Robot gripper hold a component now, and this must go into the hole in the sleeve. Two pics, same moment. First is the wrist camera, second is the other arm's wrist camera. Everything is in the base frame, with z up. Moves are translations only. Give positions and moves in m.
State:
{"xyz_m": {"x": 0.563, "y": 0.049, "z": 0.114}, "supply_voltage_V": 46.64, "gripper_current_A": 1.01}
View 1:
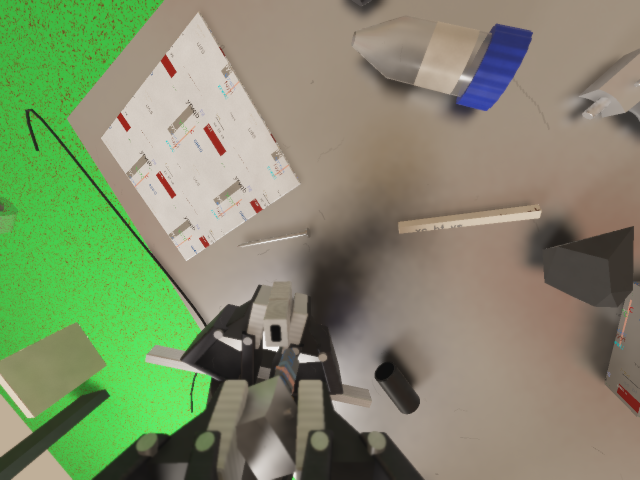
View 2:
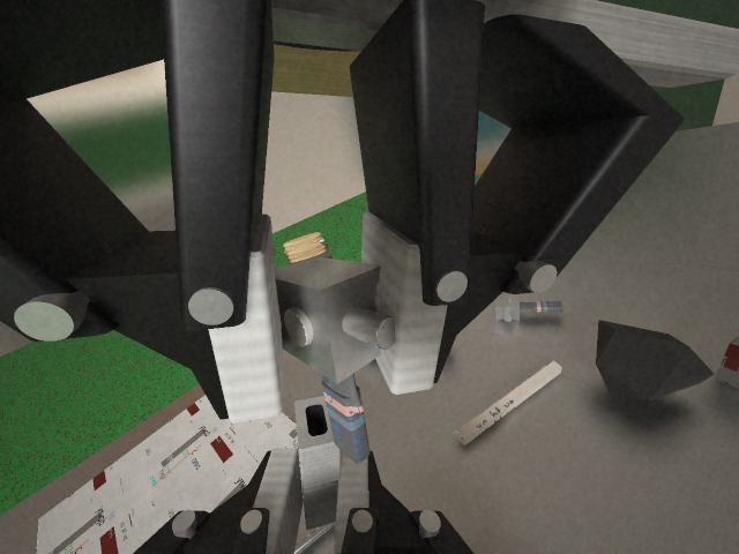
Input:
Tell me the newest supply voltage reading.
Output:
46.64 V
